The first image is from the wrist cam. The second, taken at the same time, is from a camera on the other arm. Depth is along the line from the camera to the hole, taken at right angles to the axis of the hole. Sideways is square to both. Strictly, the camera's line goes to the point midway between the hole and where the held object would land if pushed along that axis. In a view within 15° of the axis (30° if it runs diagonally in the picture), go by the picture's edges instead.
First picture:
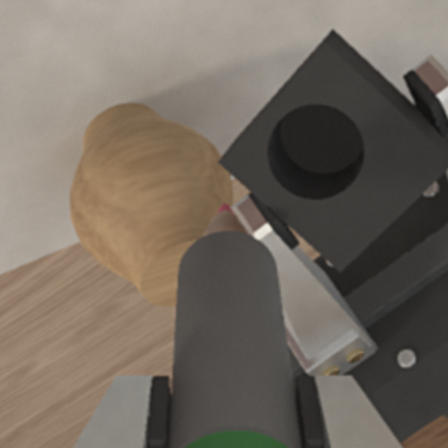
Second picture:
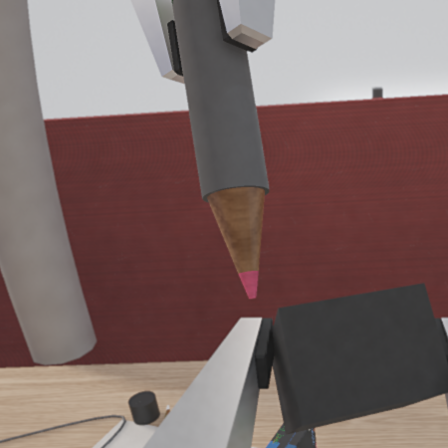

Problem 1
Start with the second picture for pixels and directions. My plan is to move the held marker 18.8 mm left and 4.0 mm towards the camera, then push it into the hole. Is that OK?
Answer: No. That move goes the wrong way. Tilt the held marker's rear end 2.9° left and 14.0° away from the camera, pivoting on its leading end. Move the held marker 18.8 mm right and 4.0 mm towards the camera. Then push it straight in.
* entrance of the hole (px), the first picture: (315, 152)
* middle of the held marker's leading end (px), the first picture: (225, 207)
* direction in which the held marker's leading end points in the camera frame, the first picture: [0.02, -0.53, 0.85]
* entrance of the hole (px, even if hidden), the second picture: (332, 321)
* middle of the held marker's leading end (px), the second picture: (252, 298)
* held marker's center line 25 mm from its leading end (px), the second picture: (238, 205)
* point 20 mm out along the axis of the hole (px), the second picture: (315, 249)
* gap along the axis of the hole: 11.6 mm
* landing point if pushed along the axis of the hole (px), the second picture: (260, 340)
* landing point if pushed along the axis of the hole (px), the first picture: (234, 192)
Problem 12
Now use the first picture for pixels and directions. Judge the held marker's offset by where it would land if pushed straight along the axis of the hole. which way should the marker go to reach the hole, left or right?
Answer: right
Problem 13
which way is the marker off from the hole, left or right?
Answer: left
